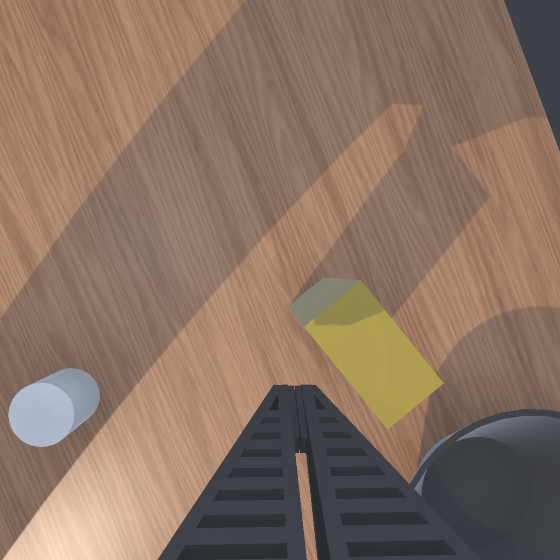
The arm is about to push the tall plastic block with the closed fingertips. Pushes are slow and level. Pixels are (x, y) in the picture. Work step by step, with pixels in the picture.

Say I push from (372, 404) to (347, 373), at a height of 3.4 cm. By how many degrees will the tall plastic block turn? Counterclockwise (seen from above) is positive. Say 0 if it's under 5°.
Center of mass: (347, 335)
Looking along the push, its line passes 1.2 cm left of the center of mass.
Pushing on the left turns it clockwise.
Answer: -9
